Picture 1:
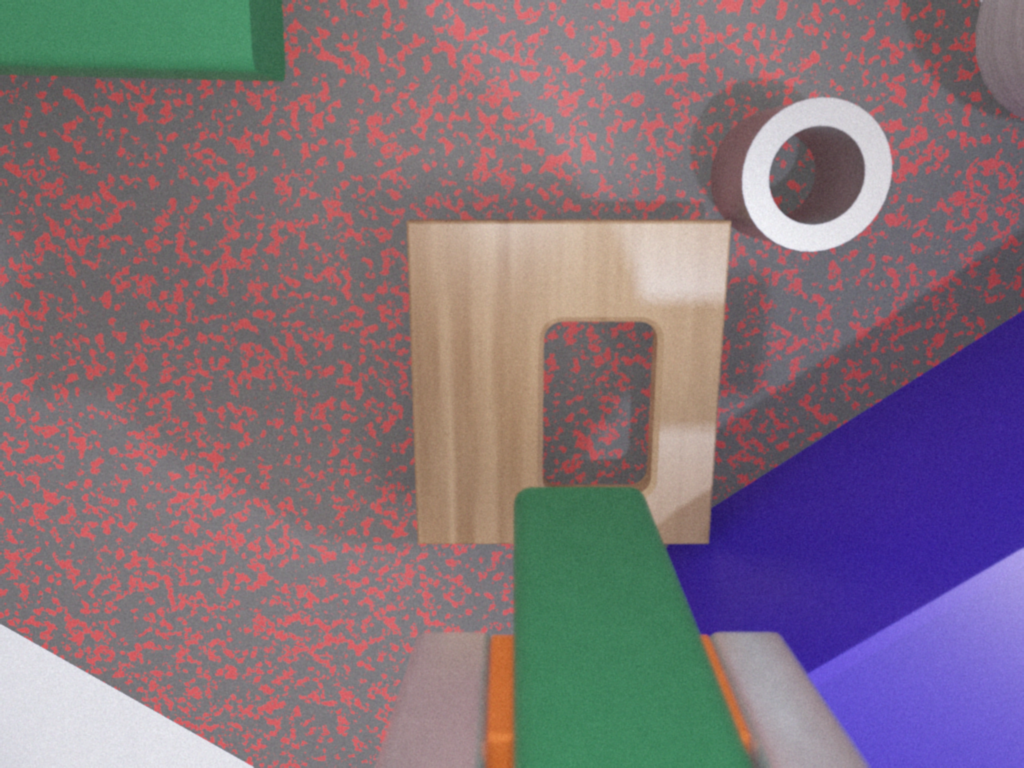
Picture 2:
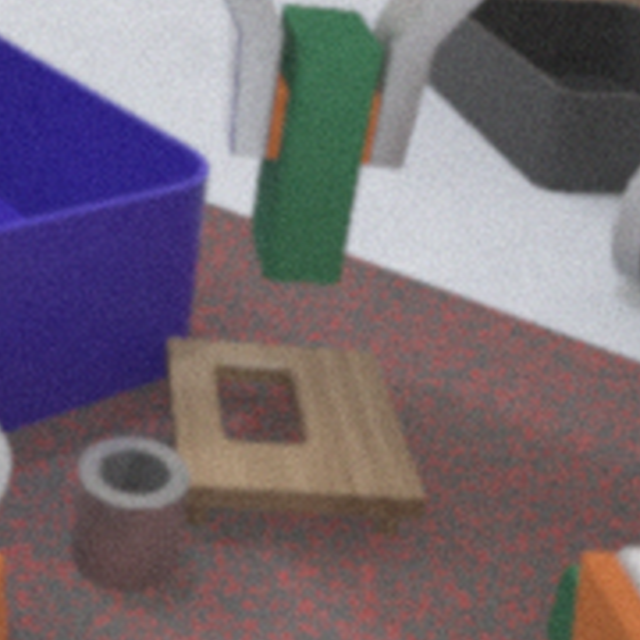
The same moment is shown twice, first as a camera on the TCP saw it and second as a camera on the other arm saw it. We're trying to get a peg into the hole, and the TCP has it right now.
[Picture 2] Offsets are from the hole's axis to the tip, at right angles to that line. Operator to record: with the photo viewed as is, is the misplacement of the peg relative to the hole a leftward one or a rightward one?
Rightward

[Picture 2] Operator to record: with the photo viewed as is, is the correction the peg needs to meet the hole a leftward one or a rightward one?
Leftward

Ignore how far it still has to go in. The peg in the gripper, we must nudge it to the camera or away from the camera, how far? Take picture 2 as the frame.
To the camera, 18 mm.
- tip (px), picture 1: [578, 586]
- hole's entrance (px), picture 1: [599, 412]
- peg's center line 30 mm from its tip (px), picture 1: [598, 720]
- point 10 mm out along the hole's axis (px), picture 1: [605, 429]
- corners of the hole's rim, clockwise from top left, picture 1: [544, 322], [659, 322], [651, 496], [542, 496]
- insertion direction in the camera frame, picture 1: [0.00, -0.26, 0.97]
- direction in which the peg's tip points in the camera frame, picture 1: [0.00, -0.26, 0.97]
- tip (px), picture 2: [293, 251]
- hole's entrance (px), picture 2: [259, 400]
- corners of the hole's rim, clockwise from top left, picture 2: [213, 360], [291, 366], [310, 443], [224, 438]
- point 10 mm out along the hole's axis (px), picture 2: [265, 365]
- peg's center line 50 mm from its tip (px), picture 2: [325, 59]
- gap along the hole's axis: 32 mm
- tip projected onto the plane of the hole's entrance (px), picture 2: [275, 363]
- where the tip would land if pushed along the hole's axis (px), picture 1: [564, 500]
